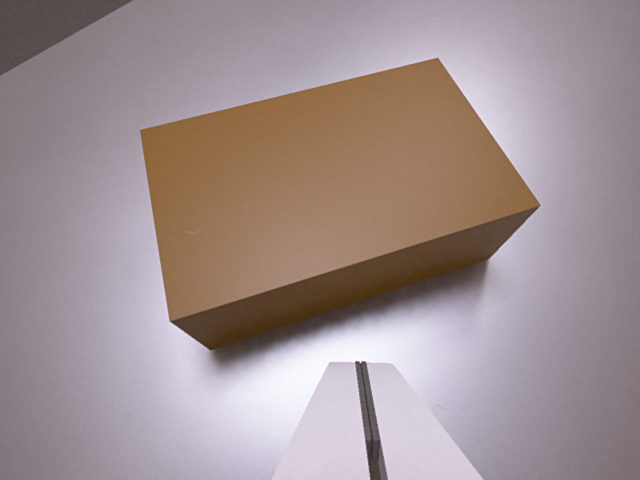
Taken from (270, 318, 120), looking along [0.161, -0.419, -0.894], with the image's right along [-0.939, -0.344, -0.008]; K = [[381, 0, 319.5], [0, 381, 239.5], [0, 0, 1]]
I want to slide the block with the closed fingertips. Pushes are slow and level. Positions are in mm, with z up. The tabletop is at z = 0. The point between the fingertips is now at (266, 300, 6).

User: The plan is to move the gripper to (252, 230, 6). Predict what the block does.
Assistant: It slides, and turns counterclockwise by about 25° (seen from above).
